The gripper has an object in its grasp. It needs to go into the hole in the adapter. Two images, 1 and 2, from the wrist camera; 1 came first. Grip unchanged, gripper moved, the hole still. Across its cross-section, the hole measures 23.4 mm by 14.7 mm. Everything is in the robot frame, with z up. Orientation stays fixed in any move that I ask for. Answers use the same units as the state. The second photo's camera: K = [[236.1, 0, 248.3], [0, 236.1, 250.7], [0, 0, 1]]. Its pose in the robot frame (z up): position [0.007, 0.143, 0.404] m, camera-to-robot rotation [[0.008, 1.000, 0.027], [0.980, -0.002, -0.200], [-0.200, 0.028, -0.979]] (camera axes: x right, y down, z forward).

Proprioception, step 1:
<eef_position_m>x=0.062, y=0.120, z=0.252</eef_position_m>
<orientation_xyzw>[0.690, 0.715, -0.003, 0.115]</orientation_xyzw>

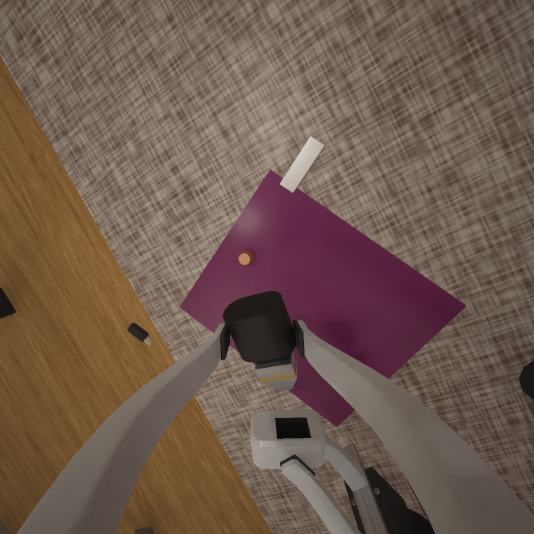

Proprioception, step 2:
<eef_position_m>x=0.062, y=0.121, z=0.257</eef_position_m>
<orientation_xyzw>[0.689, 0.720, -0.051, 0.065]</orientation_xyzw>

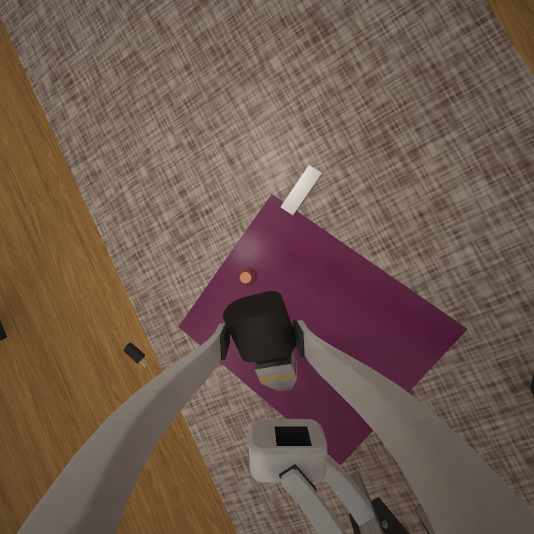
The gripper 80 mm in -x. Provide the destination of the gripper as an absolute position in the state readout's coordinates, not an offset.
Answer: x=-0.018, y=0.121, z=0.257
